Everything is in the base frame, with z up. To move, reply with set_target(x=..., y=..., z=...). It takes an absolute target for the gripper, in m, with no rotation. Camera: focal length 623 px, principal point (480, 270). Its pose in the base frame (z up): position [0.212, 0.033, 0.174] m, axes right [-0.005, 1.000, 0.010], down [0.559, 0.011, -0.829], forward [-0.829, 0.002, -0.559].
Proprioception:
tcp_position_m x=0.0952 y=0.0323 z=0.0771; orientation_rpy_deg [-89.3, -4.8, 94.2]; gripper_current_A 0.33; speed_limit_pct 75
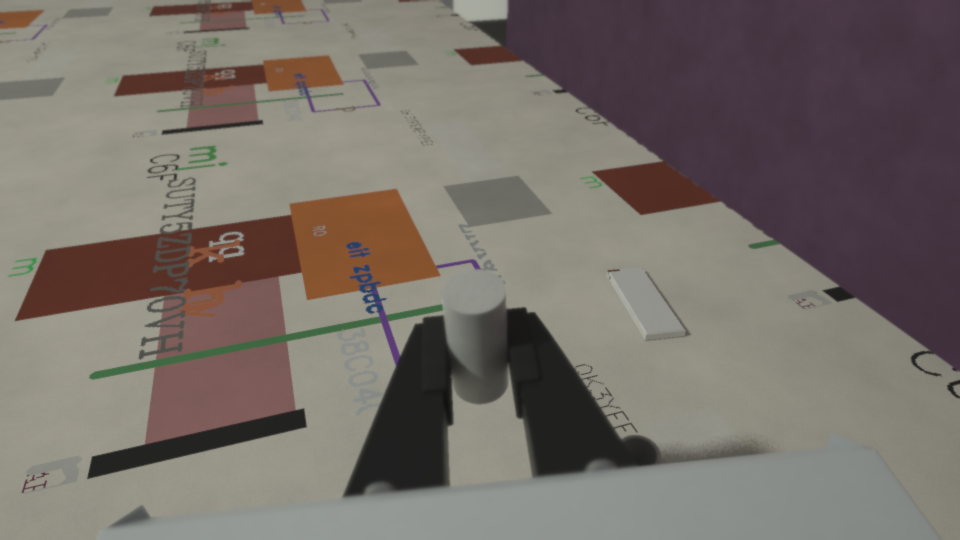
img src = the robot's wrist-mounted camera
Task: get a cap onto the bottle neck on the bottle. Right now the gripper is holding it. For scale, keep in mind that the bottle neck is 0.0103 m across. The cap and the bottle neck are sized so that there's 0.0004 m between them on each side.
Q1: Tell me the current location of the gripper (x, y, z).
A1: x=0.0952 y=0.0323 z=0.0771
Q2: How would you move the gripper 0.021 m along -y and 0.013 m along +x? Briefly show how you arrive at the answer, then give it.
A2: Now at x=0.0952 y=0.0323 z=0.0771
Move by x=0.0130 y=-0.0210 z=0.0000
x: 0.0952 + 0.0130 = 0.1082
y: 0.0323 - 0.0210 = 0.0113
z: 0.0771 + 0.0000 = 0.0771
So: set_target(x=0.1082, y=0.0113, z=0.0771)
